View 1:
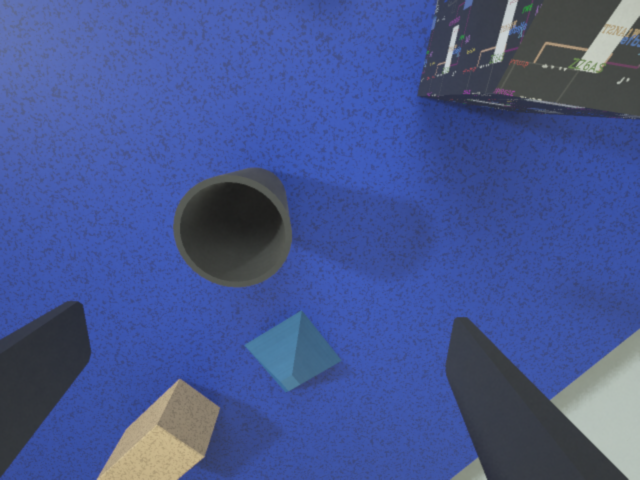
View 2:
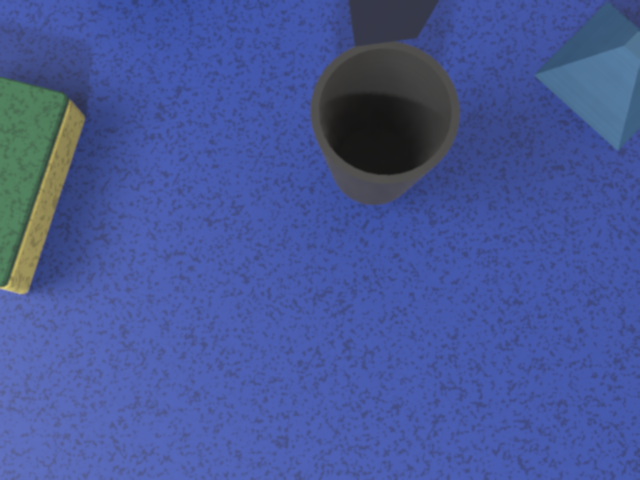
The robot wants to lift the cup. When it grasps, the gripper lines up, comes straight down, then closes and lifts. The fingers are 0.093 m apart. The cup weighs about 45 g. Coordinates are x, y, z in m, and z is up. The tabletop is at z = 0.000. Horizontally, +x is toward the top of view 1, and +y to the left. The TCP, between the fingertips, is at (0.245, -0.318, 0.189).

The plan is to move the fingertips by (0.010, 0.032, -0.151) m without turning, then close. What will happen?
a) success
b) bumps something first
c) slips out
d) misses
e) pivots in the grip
a
